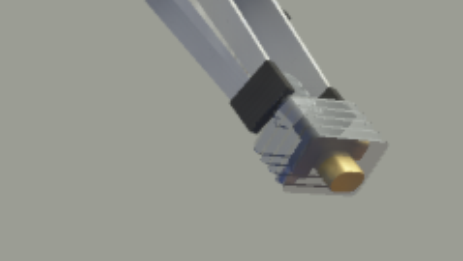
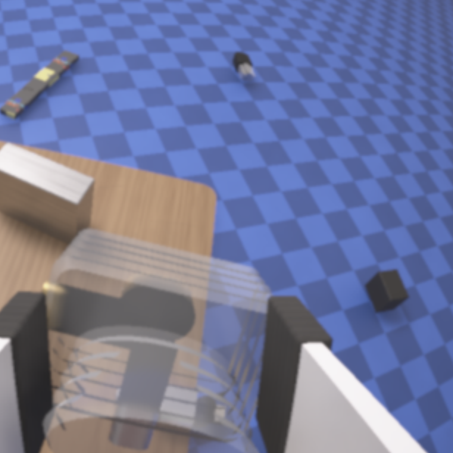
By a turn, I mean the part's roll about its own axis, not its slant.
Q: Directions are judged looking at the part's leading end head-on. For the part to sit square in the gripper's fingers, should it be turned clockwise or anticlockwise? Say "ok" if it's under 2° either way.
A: Clockwise

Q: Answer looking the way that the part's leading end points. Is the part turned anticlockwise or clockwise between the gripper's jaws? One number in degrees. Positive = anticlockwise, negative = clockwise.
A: -13

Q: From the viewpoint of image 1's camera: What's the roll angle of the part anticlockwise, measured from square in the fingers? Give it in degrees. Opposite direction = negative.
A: 13
